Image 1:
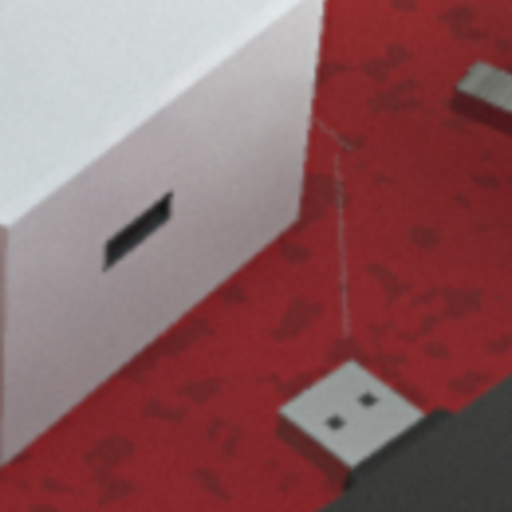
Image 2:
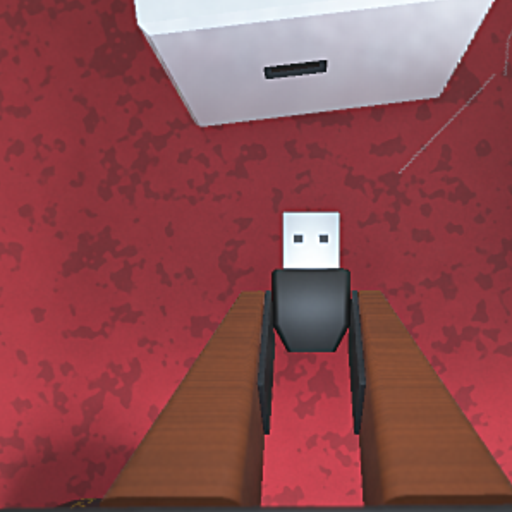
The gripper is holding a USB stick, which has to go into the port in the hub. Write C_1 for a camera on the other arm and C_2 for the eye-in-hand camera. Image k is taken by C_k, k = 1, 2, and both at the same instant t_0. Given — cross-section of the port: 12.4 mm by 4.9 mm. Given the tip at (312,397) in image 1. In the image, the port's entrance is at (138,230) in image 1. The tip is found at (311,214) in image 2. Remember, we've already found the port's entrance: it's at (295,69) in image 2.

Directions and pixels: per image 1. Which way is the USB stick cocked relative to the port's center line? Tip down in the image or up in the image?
Up
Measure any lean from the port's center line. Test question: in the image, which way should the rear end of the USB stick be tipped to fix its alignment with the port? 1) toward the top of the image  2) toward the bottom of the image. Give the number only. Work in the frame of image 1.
1
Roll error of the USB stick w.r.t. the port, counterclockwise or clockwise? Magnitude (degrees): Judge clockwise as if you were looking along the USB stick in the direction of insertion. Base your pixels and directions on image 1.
0°
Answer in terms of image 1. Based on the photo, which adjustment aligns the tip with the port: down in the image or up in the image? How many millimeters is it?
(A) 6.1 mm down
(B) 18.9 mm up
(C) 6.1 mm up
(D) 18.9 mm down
C
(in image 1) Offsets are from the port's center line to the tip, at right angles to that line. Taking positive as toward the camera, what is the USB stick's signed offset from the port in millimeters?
-6.7 mm
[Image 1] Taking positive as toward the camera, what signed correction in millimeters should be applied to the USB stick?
+6.7 mm
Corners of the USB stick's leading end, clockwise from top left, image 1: (277,408), (351,358), (347,385), (273,435)
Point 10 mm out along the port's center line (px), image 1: (206,271)
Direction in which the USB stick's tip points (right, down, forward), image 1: [-0.66, -0.55, 0.52]
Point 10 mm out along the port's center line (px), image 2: (302,120)
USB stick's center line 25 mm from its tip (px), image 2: (311,330)
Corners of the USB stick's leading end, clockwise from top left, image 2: (282,211), (339,211), (338,216), (283,216)
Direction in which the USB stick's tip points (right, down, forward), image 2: [0.00, -1.00, -0.02]
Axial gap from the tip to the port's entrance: 26.4 mm
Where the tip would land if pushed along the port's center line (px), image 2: (295,91)
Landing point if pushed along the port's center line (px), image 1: (132,288)
